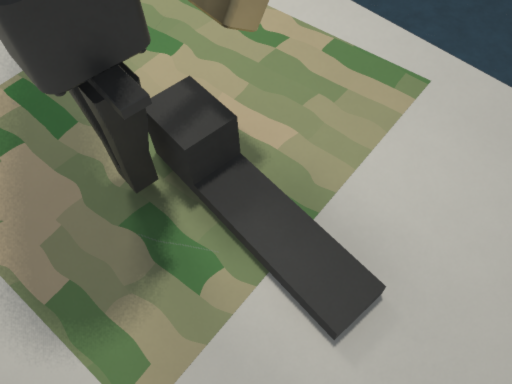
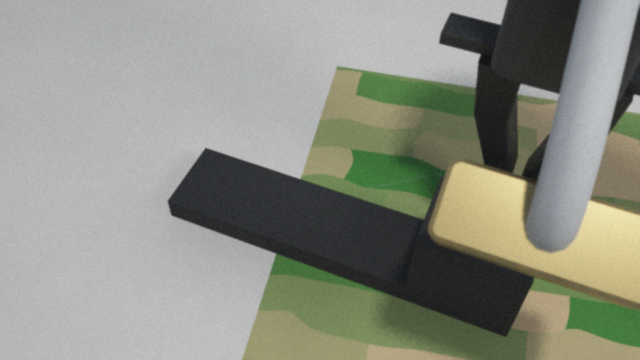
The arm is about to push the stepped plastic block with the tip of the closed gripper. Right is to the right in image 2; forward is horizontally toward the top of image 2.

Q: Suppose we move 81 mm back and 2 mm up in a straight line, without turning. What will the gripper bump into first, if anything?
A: The stepped plastic block
